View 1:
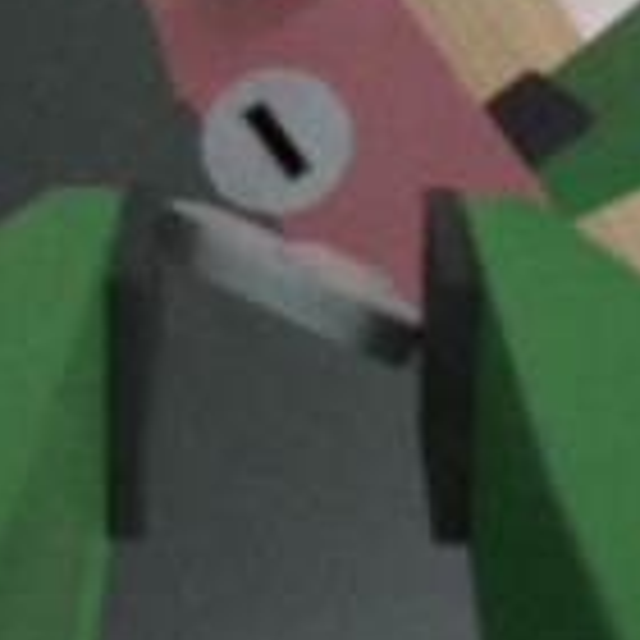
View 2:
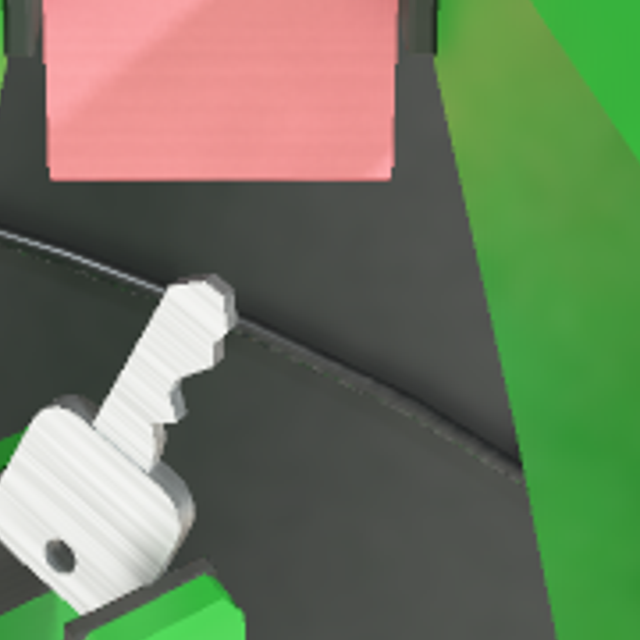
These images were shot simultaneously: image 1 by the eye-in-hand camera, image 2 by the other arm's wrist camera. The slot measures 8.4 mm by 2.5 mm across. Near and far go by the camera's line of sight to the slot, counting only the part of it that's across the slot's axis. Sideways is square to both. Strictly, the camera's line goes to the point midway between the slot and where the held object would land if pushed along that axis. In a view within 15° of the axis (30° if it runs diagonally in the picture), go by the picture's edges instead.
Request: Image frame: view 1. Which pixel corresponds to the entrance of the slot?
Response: (276, 141)

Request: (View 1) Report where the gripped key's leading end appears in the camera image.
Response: (354, 274)

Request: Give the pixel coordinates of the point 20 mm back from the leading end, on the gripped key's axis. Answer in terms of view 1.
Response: (321, 279)

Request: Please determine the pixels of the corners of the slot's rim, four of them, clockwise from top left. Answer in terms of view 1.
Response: (240, 114), (262, 99), (313, 168), (291, 183)

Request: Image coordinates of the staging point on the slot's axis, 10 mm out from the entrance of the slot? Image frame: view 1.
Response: (291, 174)

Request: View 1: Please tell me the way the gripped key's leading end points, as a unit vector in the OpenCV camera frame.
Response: [0.15, 0.06, 0.99]

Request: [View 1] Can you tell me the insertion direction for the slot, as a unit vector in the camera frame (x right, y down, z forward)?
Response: [-0.13, -0.27, 0.95]

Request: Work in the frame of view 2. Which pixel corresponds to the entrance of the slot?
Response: (156, 81)

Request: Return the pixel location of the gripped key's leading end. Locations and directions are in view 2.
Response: (218, 284)

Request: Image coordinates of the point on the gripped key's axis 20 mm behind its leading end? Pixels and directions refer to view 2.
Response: (137, 427)

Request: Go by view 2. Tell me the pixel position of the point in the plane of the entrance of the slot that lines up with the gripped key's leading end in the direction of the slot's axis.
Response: (218, 82)

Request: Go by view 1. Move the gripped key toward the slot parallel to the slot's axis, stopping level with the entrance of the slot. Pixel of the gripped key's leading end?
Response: (315, 188)

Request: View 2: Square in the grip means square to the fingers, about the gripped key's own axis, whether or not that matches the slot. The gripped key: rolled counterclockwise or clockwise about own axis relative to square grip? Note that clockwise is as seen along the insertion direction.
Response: Clockwise

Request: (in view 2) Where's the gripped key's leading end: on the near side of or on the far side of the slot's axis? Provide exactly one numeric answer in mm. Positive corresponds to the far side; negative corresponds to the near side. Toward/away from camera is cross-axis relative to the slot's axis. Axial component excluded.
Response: -0.4

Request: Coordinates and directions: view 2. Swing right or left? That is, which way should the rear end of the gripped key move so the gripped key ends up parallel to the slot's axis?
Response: Right

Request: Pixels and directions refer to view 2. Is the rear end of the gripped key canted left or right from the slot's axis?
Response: Left

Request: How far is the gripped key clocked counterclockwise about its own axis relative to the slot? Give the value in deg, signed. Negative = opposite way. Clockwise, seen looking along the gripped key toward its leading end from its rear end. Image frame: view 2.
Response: 30

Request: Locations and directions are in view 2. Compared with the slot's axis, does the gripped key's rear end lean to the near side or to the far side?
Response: Far side

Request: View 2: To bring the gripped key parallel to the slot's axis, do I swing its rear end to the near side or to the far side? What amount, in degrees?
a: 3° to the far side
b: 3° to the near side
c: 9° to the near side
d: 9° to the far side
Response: b

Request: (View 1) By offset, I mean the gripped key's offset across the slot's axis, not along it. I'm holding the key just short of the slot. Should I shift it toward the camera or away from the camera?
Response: I should shift it toward the camera.

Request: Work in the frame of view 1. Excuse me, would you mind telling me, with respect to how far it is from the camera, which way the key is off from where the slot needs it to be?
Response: Too far from the camera
